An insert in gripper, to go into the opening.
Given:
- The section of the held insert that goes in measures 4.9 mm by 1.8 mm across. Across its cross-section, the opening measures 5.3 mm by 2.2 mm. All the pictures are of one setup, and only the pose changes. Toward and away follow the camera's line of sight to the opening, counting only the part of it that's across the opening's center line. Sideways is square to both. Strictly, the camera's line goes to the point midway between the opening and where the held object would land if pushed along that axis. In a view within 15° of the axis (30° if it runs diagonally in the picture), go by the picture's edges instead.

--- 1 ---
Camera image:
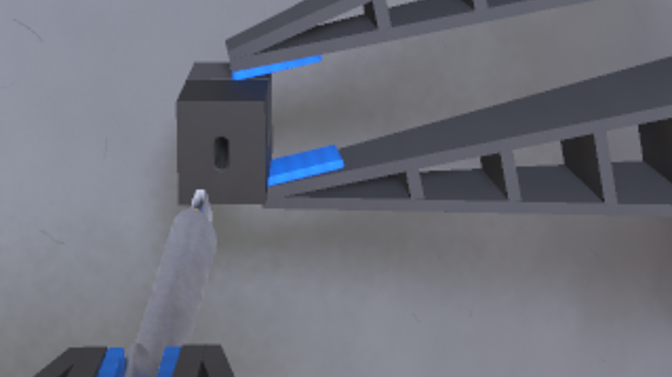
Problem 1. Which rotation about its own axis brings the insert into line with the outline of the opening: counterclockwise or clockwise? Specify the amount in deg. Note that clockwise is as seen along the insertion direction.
12° clockwise
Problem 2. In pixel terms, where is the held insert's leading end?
(203, 205)

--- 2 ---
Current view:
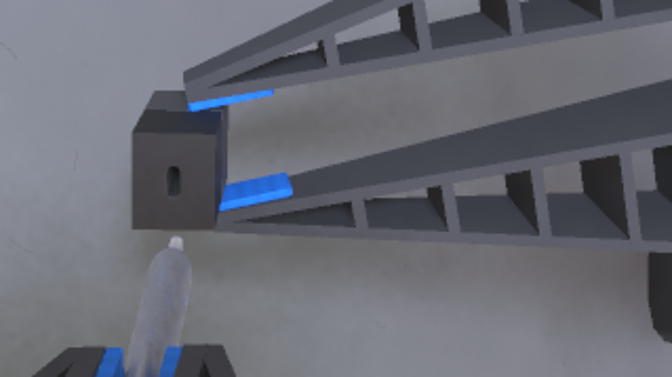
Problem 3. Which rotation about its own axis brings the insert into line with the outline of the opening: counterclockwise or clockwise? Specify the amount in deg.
4° counterclockwise
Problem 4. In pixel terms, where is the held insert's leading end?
(175, 253)

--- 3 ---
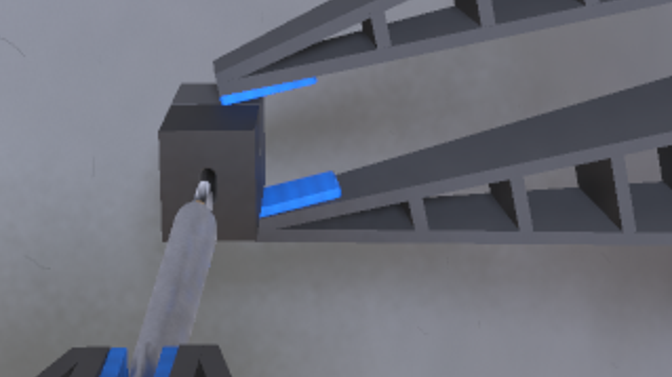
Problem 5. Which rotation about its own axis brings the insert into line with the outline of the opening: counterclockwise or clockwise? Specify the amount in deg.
0°
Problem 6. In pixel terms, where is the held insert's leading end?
(204, 197)

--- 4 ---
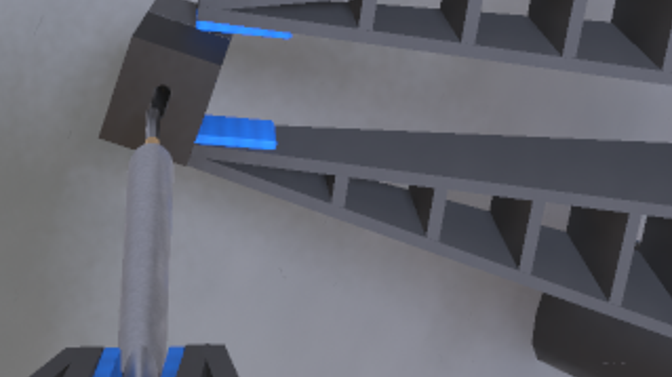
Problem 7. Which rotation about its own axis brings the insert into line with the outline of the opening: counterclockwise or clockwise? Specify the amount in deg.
15° clockwise
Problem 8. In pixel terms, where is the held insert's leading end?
(153, 123)

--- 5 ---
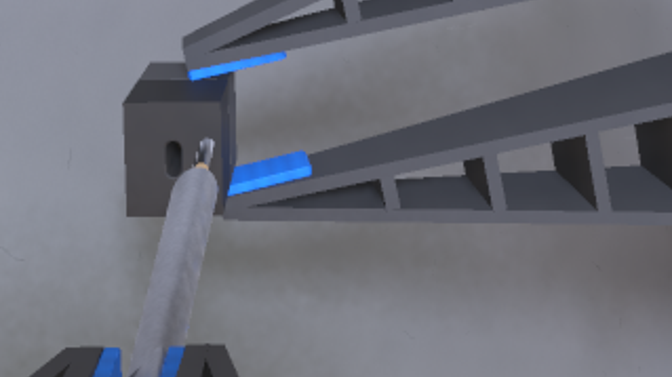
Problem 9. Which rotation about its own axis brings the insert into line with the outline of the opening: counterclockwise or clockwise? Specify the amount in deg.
20° counterclockwise
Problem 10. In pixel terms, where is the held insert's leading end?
(204, 153)
